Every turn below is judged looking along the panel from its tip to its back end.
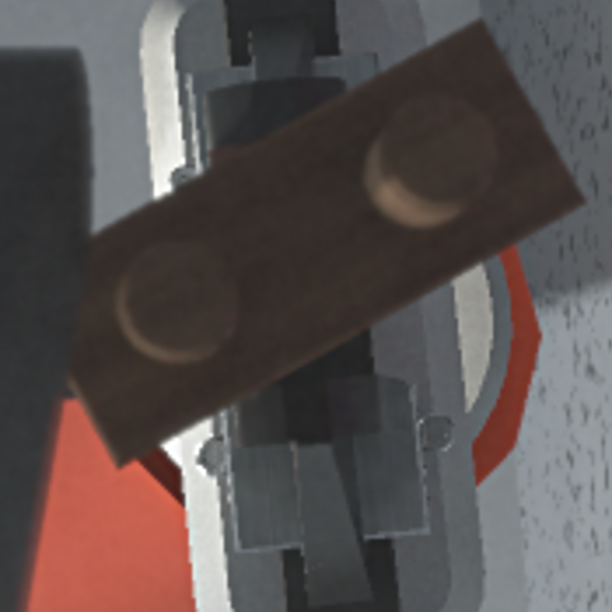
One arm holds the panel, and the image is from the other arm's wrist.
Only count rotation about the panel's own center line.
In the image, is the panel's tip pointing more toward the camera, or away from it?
Toward
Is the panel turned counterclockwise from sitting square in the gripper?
Yes
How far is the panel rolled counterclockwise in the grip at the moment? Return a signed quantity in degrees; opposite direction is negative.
23
